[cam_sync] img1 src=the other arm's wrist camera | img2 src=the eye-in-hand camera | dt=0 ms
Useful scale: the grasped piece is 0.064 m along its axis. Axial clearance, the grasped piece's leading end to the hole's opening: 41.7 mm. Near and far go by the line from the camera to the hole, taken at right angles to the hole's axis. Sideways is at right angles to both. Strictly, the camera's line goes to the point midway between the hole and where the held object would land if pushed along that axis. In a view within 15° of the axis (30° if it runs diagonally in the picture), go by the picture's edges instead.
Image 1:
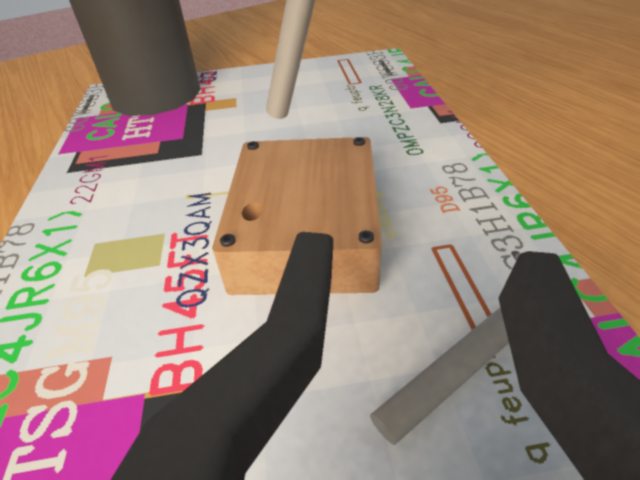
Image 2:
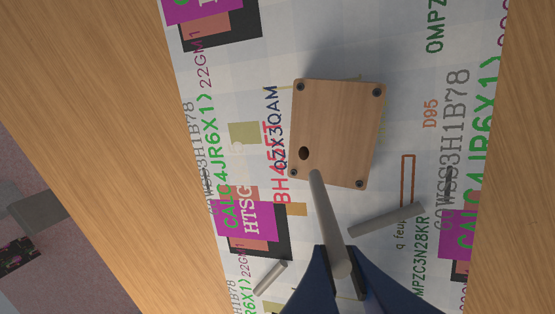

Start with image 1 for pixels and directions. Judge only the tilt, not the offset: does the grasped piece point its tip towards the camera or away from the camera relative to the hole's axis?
away

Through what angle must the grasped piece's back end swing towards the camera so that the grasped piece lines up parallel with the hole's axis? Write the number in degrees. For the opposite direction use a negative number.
-9

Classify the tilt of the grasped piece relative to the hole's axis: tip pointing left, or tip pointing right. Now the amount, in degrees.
17 deg left

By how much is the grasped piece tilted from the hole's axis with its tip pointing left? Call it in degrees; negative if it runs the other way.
+17

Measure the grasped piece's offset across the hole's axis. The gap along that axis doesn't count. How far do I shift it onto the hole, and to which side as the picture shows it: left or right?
15 mm to the left

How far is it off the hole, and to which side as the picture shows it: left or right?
15 mm to the right
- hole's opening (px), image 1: (252, 211)
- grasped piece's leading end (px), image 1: (277, 109)
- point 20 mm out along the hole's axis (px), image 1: (243, 168)
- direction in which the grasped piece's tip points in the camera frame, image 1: [-0.26, 0.64, 0.73]
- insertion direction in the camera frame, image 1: [0.06, 0.73, 0.68]
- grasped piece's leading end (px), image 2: (314, 176)
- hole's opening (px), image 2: (303, 153)
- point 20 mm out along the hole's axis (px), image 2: (297, 162)
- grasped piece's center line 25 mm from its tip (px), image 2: (321, 202)
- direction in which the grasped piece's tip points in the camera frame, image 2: [-0.01, -0.44, 0.90]
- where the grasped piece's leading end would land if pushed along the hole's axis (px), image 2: (323, 154)
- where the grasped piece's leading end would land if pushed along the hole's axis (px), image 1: (290, 208)

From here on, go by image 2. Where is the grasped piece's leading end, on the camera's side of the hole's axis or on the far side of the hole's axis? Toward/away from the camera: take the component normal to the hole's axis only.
camera's side
